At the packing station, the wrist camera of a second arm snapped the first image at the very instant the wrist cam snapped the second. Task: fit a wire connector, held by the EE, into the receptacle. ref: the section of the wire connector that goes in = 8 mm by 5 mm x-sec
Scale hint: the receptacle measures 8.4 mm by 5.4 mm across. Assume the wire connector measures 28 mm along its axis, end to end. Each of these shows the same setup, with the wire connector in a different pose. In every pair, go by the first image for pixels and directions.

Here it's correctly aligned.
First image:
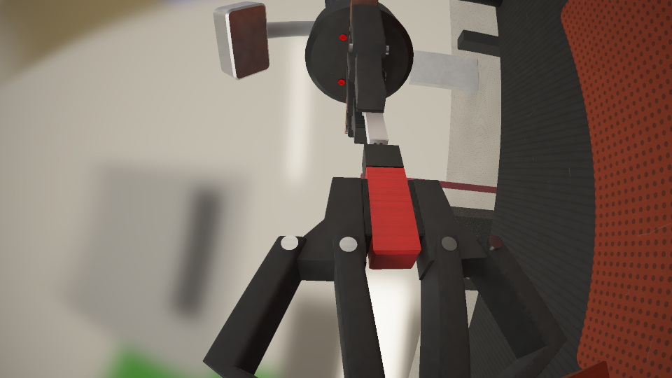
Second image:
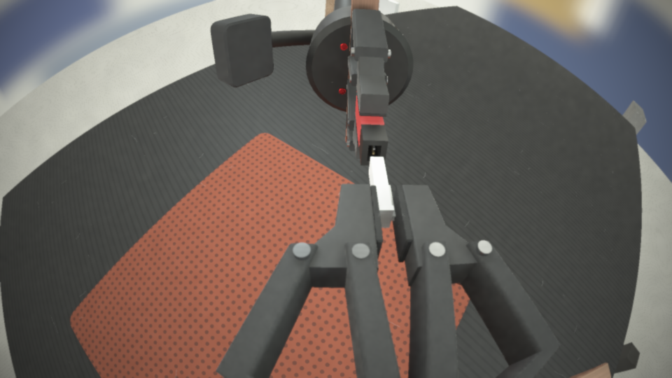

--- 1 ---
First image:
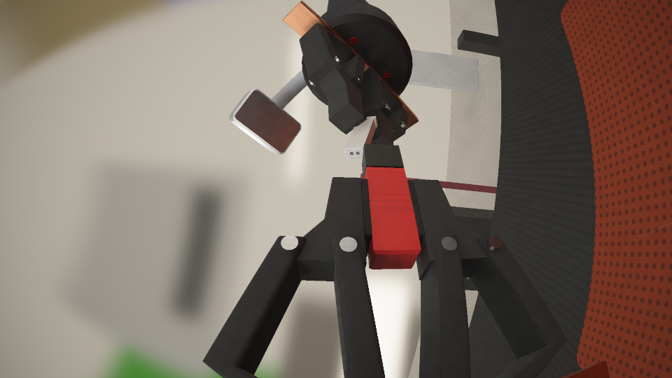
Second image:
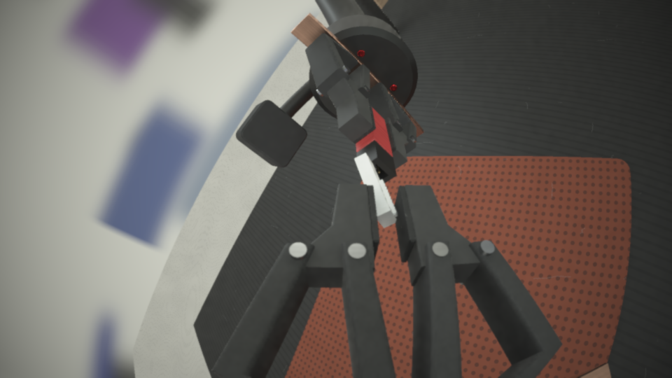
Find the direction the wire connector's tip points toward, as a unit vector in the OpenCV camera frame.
[-0.26, 0.63, -0.73]

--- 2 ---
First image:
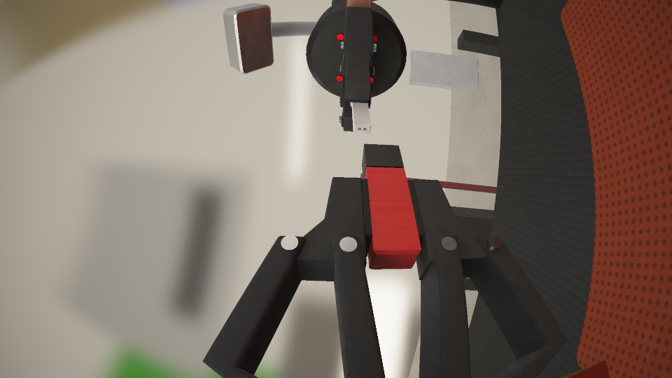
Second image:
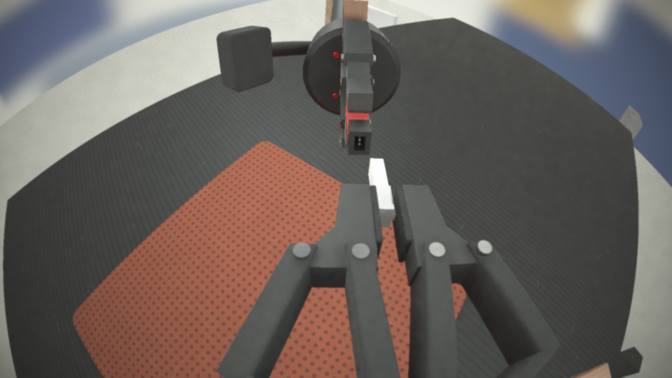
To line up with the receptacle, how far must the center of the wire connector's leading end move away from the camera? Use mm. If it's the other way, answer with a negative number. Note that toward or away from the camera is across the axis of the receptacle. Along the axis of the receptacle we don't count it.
-3.4
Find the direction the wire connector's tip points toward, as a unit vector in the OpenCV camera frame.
[-0.01, 0.73, -0.69]

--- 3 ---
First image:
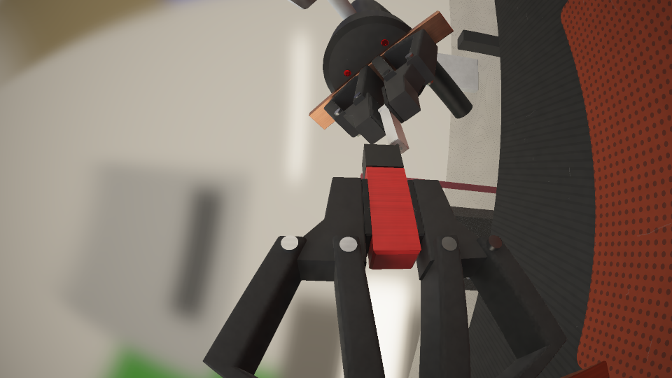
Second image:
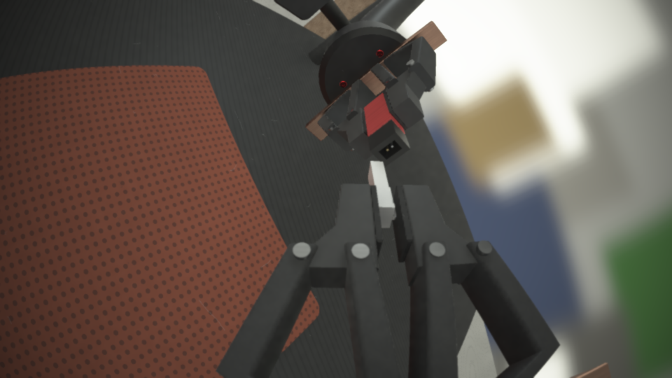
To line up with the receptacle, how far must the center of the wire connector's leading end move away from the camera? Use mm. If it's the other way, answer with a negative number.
-2.4
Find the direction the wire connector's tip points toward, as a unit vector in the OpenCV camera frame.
[0.02, 0.72, -0.70]

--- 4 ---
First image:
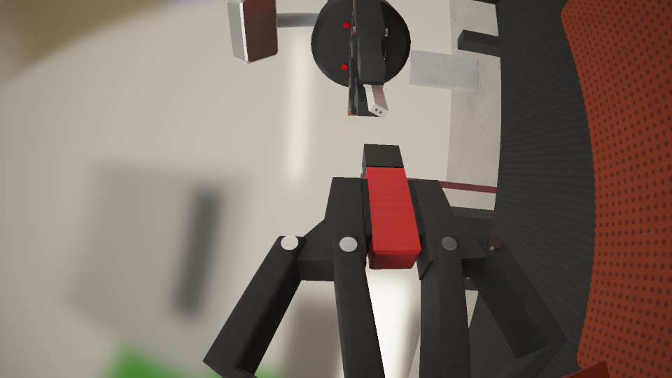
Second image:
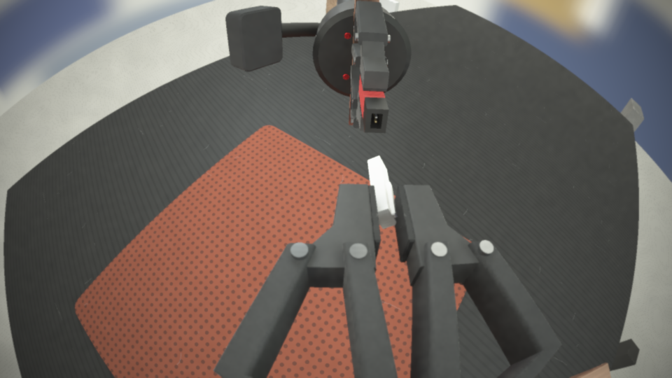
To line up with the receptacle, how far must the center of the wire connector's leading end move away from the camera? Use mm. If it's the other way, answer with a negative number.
1.9
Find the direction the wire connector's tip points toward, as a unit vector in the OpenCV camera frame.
[-0.01, 0.73, -0.69]
